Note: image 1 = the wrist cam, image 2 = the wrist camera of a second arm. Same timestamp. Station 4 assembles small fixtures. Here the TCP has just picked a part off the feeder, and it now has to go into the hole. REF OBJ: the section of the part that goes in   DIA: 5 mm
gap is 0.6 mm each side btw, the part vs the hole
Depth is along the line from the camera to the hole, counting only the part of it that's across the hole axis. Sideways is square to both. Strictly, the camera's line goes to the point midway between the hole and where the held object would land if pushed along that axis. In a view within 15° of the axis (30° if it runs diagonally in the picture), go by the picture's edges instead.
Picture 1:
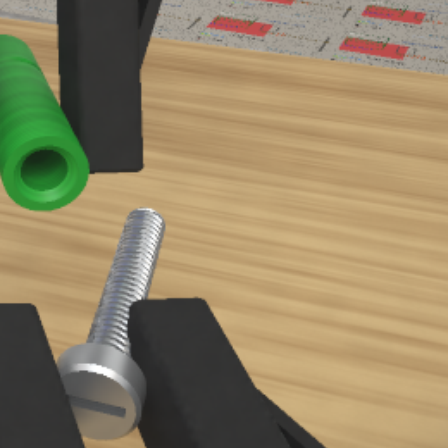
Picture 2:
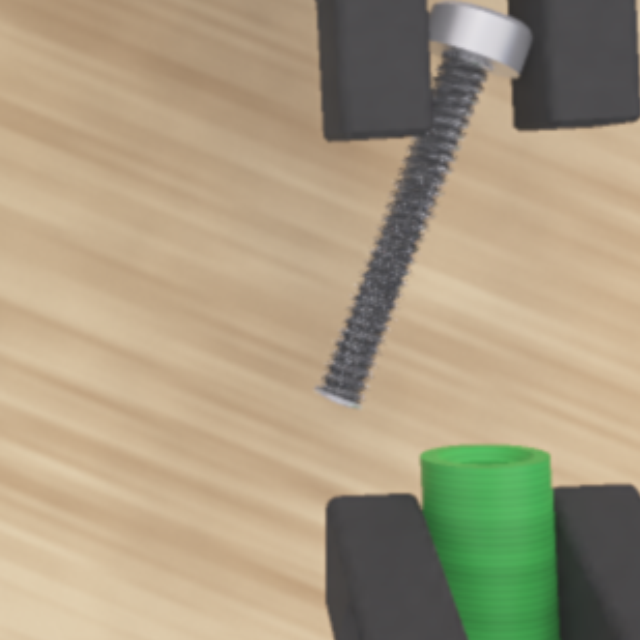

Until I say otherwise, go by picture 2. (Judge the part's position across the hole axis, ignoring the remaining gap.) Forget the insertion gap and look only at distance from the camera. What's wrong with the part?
Too far from the camera.
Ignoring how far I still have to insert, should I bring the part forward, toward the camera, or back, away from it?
I should bring it forward.
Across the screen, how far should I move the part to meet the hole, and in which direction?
12.7 mm to the right
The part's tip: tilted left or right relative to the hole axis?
left
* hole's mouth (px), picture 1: (45, 174)
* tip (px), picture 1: (145, 223)
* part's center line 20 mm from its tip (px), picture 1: (120, 309)
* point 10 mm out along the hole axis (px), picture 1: (63, 213)
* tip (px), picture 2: (337, 401)
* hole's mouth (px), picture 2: (484, 455)
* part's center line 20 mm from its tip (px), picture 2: (414, 198)
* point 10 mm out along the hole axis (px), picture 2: (478, 342)
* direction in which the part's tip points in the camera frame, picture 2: [-0.35, 0.94, 0.03]
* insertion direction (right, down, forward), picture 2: [0.05, 1.00, 0.01]
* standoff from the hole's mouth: 4.6 mm
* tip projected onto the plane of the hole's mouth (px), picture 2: (339, 450)
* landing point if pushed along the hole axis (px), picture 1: (135, 205)
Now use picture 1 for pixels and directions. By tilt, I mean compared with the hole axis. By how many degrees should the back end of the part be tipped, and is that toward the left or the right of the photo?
21°, toward the right.
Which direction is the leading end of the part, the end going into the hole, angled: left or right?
right
